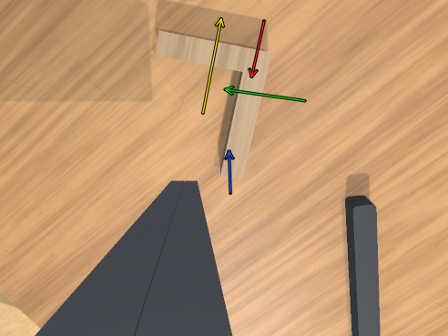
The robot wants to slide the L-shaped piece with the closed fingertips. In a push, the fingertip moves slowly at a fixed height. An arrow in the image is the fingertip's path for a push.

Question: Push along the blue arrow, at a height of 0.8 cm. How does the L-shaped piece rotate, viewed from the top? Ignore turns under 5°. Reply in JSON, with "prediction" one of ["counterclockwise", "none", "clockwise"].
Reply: {"prediction": "none"}
